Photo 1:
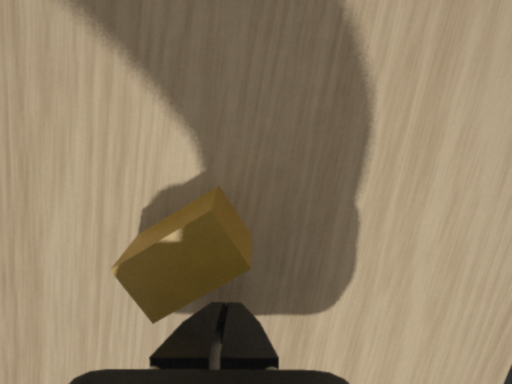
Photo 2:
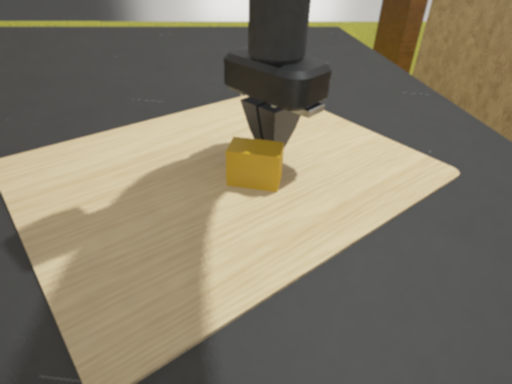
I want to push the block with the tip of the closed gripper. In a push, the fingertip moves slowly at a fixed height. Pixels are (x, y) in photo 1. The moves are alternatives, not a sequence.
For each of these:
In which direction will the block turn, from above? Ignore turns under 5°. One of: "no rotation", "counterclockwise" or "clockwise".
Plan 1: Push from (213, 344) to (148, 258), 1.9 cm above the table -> clockwise
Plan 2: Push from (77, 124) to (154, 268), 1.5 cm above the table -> counterclockwise
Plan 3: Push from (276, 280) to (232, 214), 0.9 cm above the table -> counterclockwise
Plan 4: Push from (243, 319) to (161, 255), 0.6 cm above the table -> clockwise
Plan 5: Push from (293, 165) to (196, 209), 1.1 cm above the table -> counterclockwise
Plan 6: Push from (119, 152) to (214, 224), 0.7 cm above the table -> clockwise
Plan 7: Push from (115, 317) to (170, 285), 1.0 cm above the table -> counterclockwise
